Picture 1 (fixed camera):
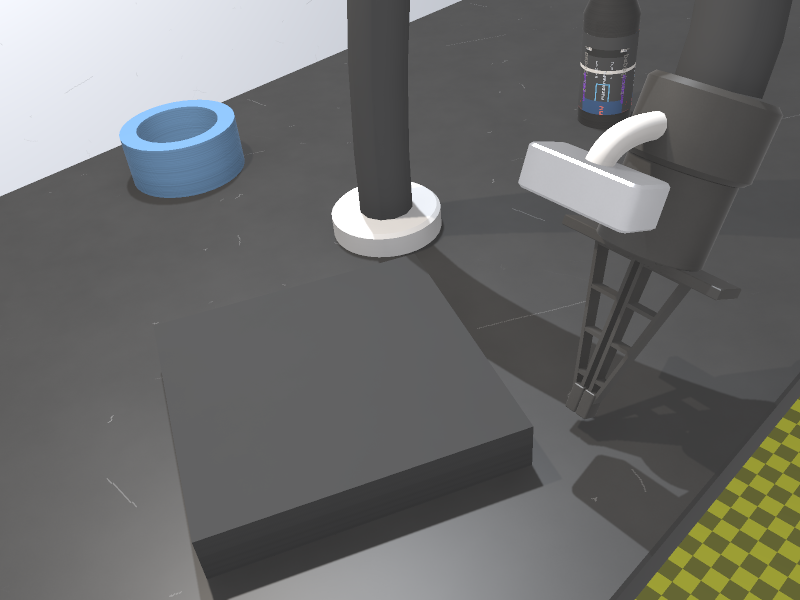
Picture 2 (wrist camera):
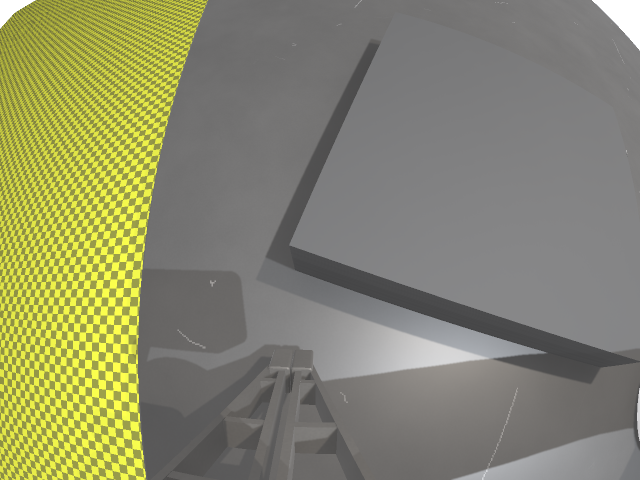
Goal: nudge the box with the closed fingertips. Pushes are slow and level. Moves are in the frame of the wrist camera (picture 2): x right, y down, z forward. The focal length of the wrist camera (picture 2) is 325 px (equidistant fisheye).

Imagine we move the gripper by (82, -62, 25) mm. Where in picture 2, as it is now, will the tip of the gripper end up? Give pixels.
(467, 212)

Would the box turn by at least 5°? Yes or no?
No

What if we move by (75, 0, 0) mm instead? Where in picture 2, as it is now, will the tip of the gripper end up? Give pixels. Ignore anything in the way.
(472, 352)
